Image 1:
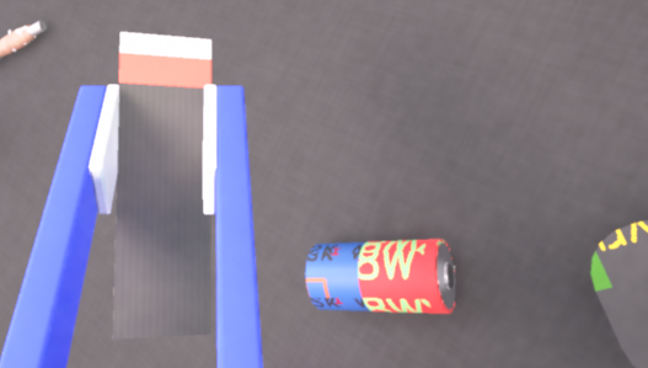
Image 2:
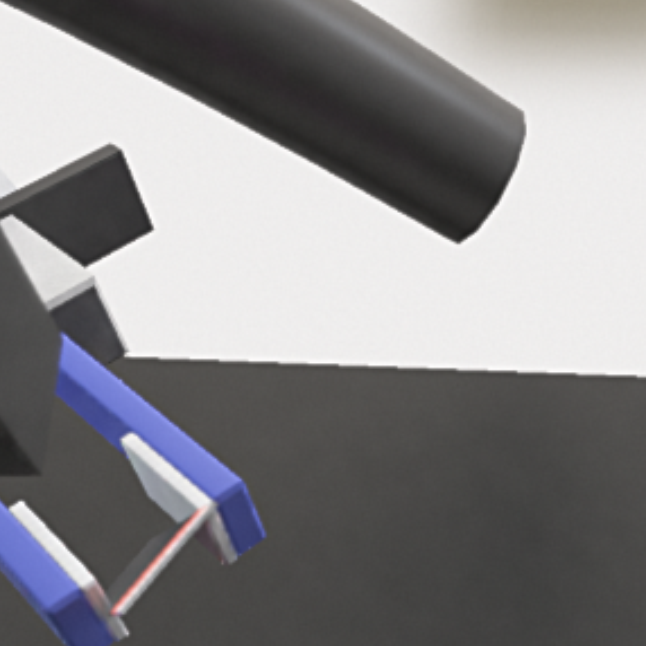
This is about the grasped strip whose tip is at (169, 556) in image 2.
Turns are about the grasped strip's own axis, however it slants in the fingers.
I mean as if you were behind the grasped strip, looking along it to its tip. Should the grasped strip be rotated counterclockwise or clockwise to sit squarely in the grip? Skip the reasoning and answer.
Counterclockwise

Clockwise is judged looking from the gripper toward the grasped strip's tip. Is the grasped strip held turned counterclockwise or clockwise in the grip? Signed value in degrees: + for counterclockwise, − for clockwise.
-15
